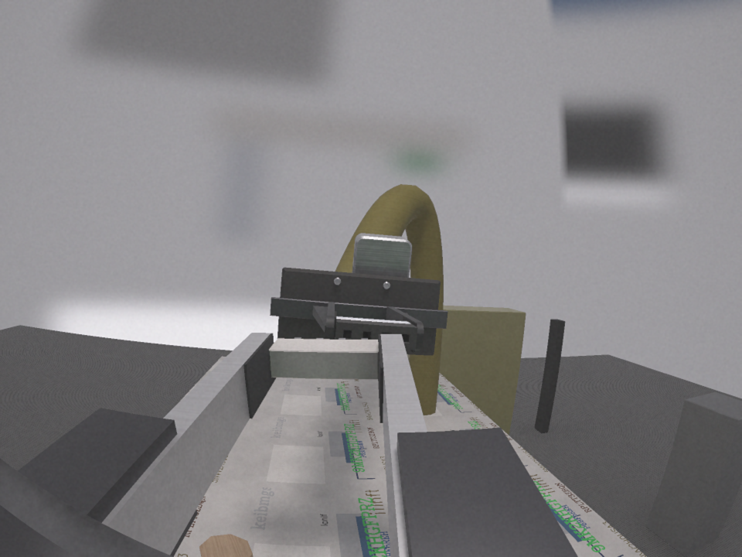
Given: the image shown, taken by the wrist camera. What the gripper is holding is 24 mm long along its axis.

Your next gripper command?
Swing the grasped part's tail end 5.2° to the right and 8.1° toward the top of the picture, pivoting on its leading end. Twist it 5.1° clockwise, as seen from its tail end. Move the grasped part 18 mm to the right and 1 mm toward the bottom of the picture. Then slide it straight in.

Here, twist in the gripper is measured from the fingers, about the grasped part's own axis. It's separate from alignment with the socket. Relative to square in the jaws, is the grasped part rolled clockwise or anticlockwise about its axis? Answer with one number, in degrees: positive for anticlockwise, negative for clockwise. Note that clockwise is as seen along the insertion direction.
0.0
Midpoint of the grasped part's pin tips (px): (331, 341)
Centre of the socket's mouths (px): (376, 336)
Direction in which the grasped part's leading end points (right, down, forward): [0.00, -0.14, 0.99]
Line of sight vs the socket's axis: 10.5°

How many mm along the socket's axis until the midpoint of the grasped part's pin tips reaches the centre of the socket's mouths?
Can't tell exactly from nearly end-on: probably 5 to 22 mm. A side view would help.
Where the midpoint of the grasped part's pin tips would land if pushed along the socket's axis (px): (331, 333)
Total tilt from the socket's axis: 9.6°
